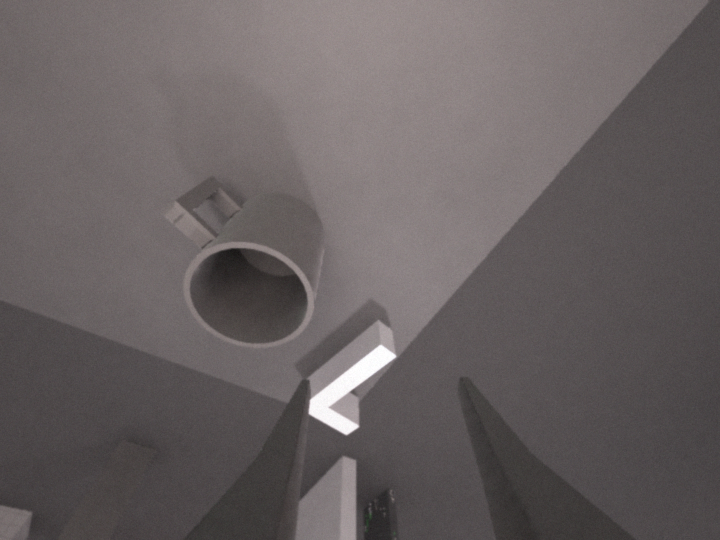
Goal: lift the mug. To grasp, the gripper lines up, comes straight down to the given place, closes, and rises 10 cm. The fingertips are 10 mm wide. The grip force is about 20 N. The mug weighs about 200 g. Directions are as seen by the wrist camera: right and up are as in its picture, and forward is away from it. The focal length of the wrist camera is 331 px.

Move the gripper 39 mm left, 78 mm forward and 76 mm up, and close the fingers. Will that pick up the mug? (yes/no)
no
